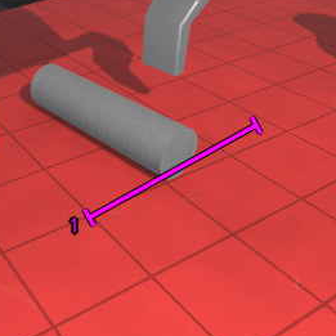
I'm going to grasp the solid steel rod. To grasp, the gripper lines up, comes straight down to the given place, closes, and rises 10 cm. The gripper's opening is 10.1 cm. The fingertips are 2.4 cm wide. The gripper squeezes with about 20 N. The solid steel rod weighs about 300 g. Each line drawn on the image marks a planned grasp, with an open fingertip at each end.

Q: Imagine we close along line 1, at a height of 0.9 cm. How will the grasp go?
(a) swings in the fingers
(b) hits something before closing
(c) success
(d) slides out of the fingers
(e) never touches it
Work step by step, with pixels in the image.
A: Open fingertips: (89, 217) and (256, 125)
Way in: clear.
The fingers overlap it by 1.5 cm from their tips.
Width at the pads: 2.2 cm
Once gripped, the pads press on it head-on.
Weight: about 300 g
Center of mass: (105, 115), 4.4 cm horizontally from the middle of where it's gripped
The pads can hold that.
Answer: c
